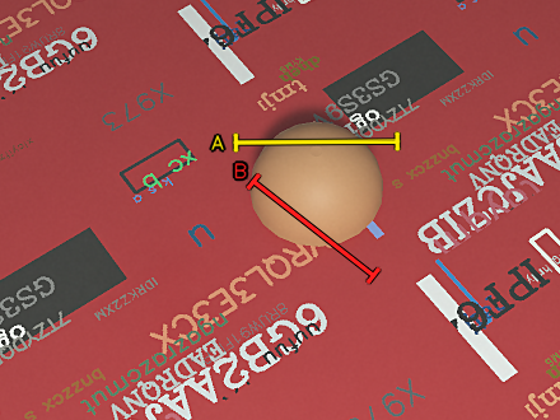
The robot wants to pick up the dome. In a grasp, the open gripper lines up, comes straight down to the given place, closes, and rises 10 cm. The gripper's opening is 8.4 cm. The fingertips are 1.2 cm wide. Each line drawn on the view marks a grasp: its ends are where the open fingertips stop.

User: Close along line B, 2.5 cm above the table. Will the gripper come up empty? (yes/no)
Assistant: yes
